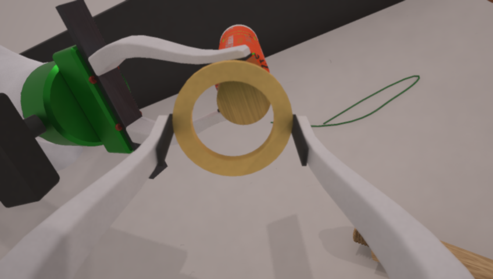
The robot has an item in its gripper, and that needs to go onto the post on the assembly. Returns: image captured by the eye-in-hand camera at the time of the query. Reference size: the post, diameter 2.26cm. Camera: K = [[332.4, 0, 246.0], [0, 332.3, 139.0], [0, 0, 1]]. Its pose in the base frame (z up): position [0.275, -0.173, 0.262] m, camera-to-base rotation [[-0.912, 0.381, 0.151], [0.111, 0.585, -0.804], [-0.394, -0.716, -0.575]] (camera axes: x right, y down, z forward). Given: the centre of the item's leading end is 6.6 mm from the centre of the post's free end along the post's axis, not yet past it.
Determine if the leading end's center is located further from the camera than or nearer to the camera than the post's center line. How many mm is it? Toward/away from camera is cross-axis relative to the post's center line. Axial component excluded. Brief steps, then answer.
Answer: Leading end at [233, 118], post at [243, 100]
Gap along the axis ≈ 6.6 mm
Pushed straight on, it lands at [233, 112]
Its miss has a component of 12.3 px further from the camera
Scale that way ≈ 2.26 px/mm
Offset = 12.3 / 2.26 = 5.4 mm
Final answer: 5.4 mm further
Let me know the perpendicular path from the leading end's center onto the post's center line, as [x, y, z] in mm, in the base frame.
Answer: [-6.4, -0.6, 3.2]
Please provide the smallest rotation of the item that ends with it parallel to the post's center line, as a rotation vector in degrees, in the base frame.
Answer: [-5, 0, -2]
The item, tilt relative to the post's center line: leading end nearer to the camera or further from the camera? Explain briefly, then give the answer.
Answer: If it were straight, the item would be seen about 23° from end-on
It's seen about 17° from end-on
Its tail end leans 23 - 17 = 6° nearer to the camera, so its leading end points further from the camera
Final answer: further
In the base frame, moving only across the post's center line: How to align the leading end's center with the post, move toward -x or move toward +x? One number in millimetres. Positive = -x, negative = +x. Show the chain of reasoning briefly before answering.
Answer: Move to the right ≈ 4.7 mm, along [-0.92, 0.07, -0.38]
Move further from the camera ≈ -5.5 mm, along [0.38, 0.17, -0.91]
x: 4.7 × -0.92 + -5.5 × 0.38 = -6.4 mm
Final answer: 6.4
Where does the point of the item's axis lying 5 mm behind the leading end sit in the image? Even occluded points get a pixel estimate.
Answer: [233, 122]
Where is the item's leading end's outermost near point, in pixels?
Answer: [230, 60]
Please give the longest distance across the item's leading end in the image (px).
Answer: 116
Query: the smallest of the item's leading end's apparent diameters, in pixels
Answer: 110
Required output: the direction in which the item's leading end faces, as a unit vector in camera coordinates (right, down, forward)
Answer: [-0.03, -0.36, 0.93]
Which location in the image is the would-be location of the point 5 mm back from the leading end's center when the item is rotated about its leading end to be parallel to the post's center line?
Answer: [233, 123]
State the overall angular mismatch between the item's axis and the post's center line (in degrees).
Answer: 5
